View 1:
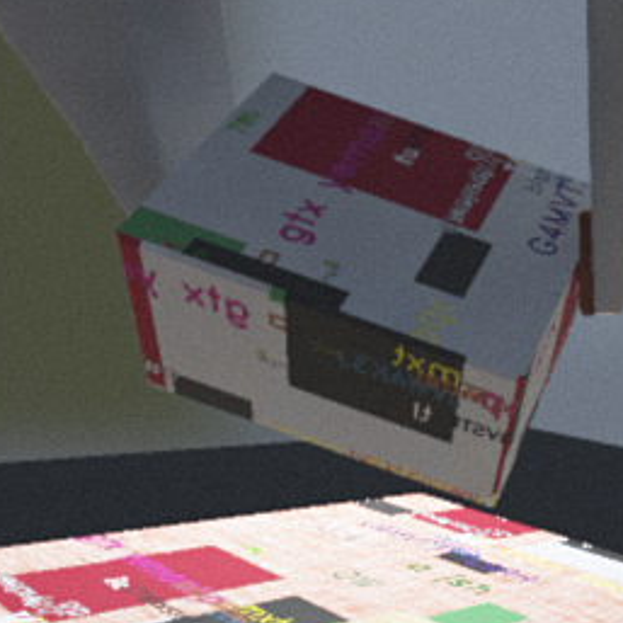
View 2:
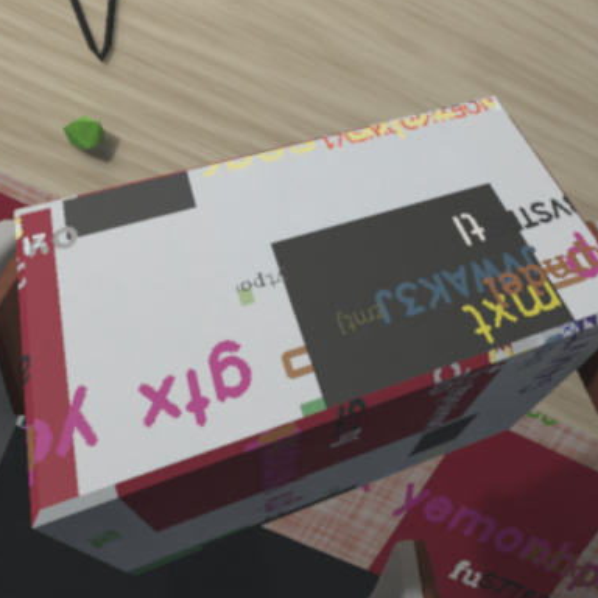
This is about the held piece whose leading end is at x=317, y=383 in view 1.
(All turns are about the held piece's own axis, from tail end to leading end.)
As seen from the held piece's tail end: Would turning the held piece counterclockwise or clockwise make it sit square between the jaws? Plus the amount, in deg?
Clockwise, 19.2 degrees

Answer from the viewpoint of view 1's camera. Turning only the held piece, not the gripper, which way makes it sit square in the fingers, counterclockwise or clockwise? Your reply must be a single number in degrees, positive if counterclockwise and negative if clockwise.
19.2
